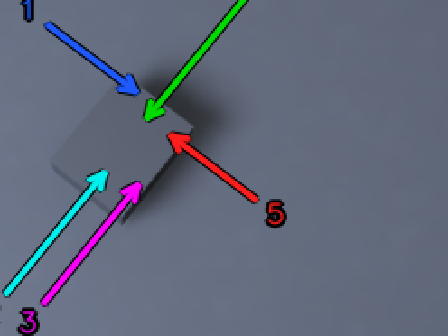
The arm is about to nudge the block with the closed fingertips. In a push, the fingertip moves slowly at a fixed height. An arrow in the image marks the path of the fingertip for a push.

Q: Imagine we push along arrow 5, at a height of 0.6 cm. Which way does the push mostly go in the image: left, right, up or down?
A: left

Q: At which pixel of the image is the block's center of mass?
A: (122, 150)

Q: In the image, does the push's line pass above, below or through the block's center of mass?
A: Above it

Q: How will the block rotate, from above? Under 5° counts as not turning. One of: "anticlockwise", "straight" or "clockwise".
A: anticlockwise
